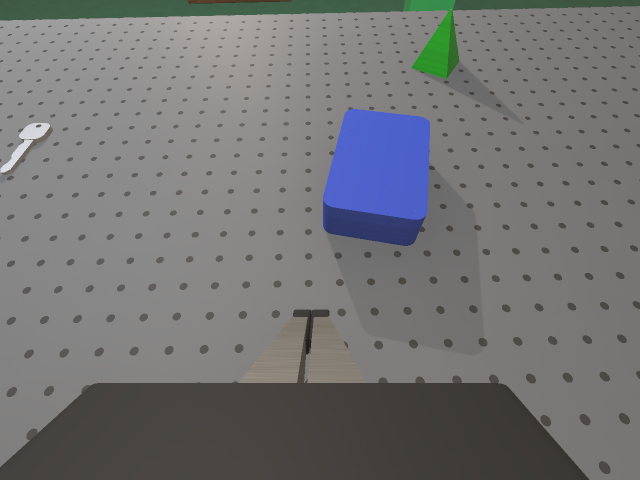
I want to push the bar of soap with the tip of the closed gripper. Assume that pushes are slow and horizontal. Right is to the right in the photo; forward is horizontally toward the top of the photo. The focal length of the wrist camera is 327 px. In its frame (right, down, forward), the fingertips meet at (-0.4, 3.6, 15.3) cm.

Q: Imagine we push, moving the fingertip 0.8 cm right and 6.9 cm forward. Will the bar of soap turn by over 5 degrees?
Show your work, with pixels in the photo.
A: The push goes from (311, 316) to (326, 201).
In the photo, it goes mostly up.
The center of mass is at (378, 172).
The push's line passes left of the center of mass.
Pushing up, left of the center of mass, turns it clockwise.
Answer: Yes
